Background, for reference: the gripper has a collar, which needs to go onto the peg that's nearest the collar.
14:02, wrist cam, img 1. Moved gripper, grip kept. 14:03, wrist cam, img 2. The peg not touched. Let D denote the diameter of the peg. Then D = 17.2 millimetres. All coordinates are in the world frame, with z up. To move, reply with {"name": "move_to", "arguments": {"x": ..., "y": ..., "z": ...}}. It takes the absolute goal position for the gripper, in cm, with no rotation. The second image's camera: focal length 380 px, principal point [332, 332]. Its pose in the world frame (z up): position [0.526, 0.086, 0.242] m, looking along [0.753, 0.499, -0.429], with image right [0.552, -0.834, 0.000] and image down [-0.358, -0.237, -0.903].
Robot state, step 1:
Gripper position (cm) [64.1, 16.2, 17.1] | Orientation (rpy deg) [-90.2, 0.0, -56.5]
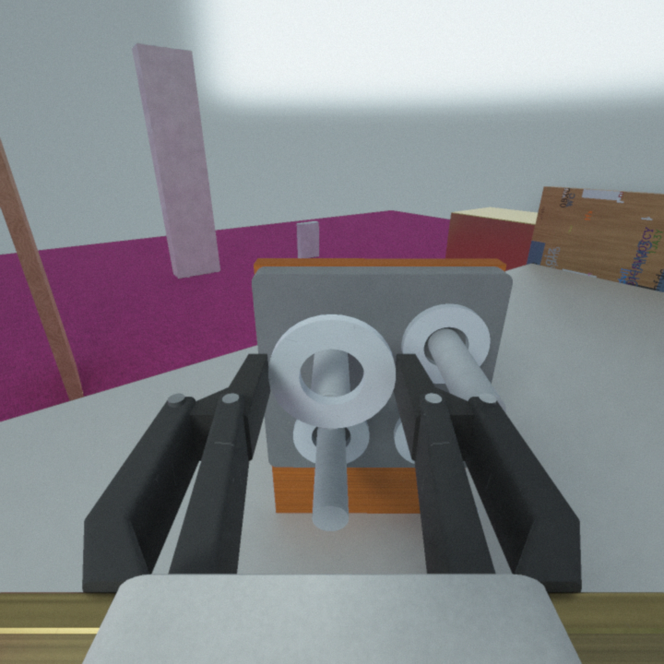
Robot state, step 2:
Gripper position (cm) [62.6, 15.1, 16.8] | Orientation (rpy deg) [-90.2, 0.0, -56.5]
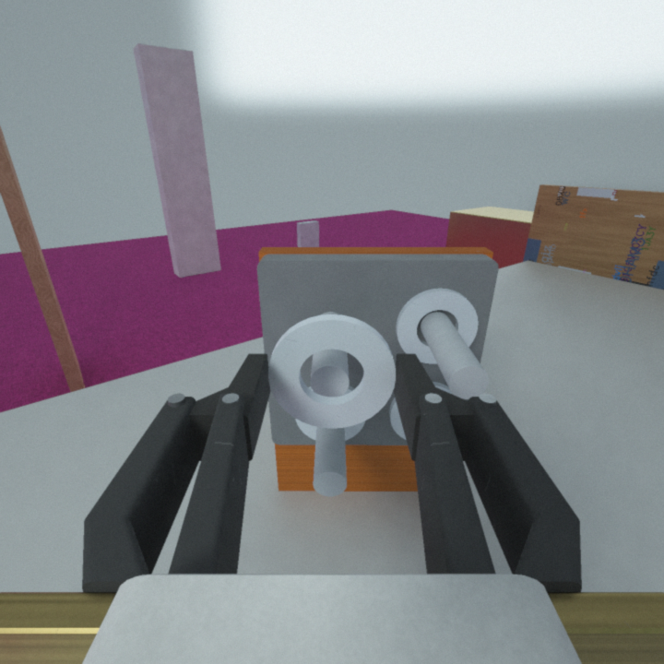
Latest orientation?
[-90.2, 0.0, -56.5]
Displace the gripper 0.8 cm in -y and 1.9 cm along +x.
{"name": "move_to", "arguments": {"x": 64.5, "y": 14.3, "z": 16.8}}
